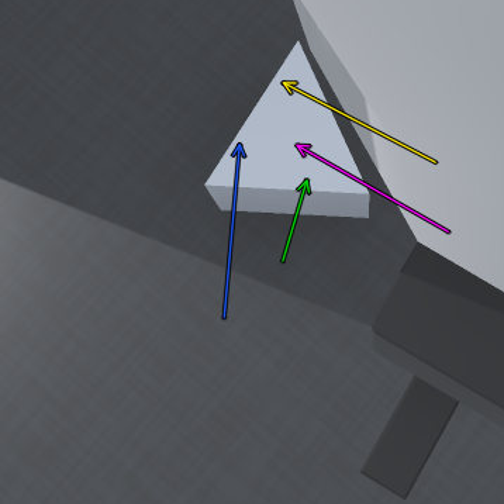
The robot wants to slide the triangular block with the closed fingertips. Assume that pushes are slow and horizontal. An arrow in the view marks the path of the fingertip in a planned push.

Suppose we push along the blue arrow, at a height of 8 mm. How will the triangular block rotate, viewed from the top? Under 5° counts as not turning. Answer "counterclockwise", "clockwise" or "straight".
clockwise

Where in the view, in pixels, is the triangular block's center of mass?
[294, 153]

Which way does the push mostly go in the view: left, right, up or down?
up

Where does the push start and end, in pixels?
From [224, 317] to [239, 144]
